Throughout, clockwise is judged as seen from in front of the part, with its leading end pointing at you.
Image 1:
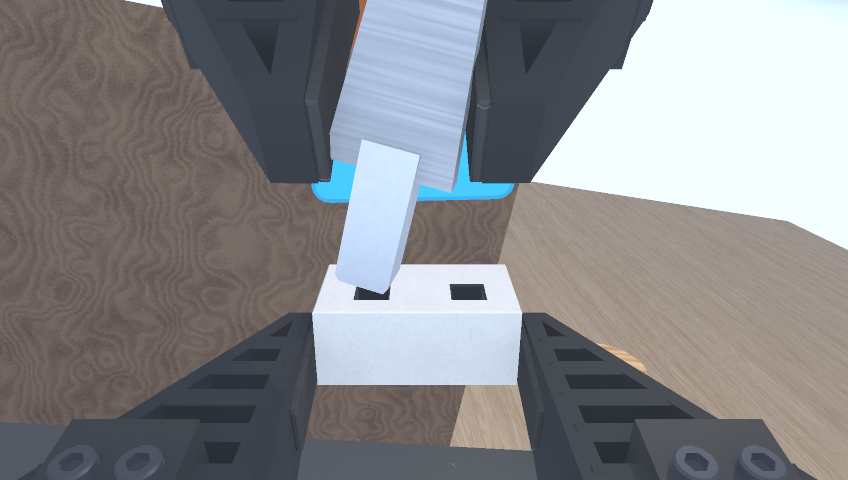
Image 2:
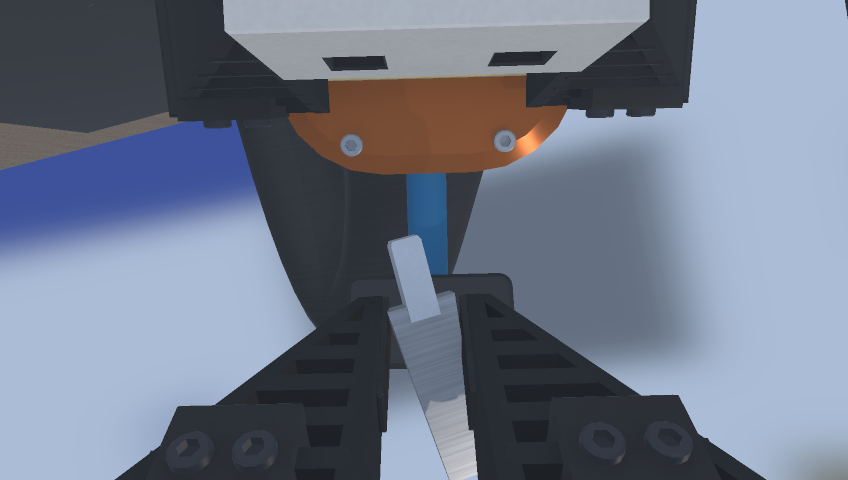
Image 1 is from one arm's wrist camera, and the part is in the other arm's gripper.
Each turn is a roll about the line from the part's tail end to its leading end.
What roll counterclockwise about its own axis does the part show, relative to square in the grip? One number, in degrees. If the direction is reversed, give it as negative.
11

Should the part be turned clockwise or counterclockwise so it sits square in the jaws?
clockwise
